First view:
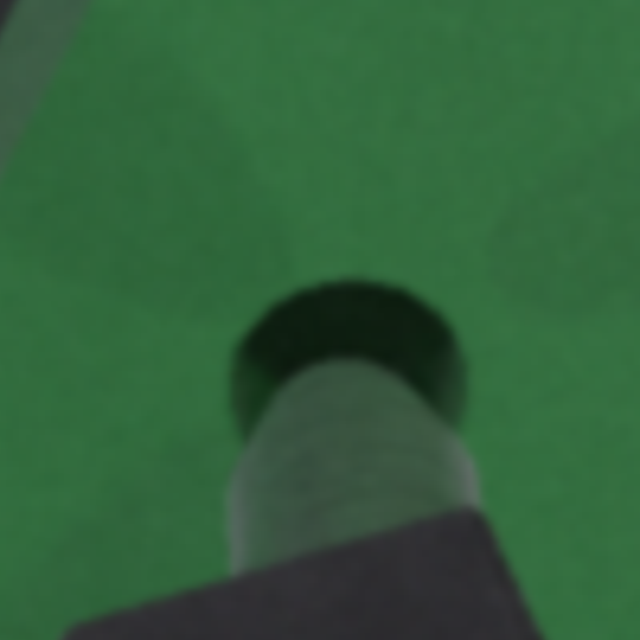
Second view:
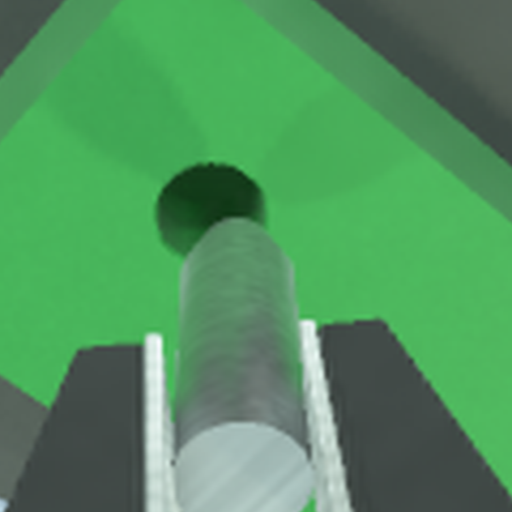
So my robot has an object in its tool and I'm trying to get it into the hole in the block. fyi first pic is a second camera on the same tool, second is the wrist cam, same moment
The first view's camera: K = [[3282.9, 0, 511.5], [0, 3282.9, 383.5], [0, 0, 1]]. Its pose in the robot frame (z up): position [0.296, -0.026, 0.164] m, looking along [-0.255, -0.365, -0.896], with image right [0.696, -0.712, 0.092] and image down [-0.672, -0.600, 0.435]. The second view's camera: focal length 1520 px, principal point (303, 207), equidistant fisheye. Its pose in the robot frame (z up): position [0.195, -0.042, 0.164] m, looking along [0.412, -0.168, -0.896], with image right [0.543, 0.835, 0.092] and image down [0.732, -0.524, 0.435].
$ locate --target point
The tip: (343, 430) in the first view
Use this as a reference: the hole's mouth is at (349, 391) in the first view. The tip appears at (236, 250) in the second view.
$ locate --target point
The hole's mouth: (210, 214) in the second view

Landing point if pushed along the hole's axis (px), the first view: (335, 351)
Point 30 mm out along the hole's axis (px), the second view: (225, 376)
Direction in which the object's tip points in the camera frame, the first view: [-0.11, -0.47, 0.88]
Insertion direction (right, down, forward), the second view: [-0.09, -0.43, 0.90]
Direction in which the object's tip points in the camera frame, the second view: [-0.05, -0.44, 0.90]
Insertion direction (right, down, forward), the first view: [-0.09, -0.43, 0.90]
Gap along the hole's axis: 8 mm
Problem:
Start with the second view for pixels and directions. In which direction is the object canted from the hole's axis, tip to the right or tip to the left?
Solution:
Right
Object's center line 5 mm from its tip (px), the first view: (351, 488)
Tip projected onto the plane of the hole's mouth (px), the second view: (232, 212)
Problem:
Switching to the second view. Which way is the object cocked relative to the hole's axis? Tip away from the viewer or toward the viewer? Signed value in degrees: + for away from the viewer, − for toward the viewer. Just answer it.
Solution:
0
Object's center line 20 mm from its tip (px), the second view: (239, 363)
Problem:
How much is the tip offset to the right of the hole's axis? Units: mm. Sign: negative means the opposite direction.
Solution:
2
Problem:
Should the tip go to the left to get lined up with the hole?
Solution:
Yes
